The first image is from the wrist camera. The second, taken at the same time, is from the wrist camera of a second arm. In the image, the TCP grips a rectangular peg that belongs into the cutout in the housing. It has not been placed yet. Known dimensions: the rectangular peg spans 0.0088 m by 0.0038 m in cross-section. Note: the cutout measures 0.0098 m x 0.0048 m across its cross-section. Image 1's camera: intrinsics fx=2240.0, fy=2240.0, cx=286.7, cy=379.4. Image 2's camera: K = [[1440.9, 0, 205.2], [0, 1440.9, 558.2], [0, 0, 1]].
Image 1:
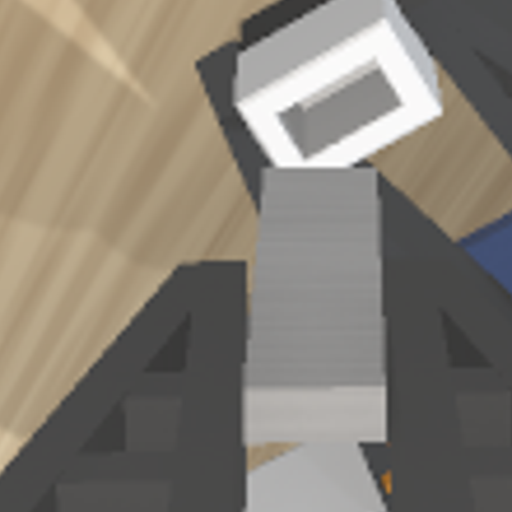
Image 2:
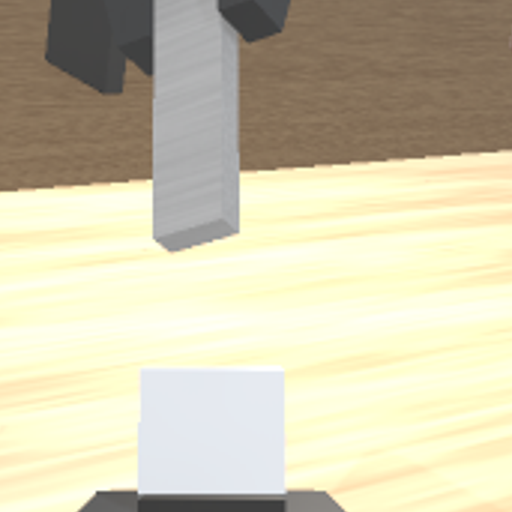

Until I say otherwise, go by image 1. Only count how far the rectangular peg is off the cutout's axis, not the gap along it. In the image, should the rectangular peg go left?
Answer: No
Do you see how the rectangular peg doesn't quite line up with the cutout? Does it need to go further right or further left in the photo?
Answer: It needs to go further right.
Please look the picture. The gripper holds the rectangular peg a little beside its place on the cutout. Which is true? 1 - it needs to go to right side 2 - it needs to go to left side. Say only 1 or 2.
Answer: 1
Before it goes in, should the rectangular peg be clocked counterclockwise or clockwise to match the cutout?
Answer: counterclockwise
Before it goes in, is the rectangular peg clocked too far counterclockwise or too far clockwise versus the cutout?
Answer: clockwise
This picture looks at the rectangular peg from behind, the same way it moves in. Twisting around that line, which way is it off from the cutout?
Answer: Clockwise.
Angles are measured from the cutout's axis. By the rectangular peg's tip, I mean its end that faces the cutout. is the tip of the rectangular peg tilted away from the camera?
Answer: yes
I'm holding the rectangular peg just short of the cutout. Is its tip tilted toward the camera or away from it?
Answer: Away from the camera.
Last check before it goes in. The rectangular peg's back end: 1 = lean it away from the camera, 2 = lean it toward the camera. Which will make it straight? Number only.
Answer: 1
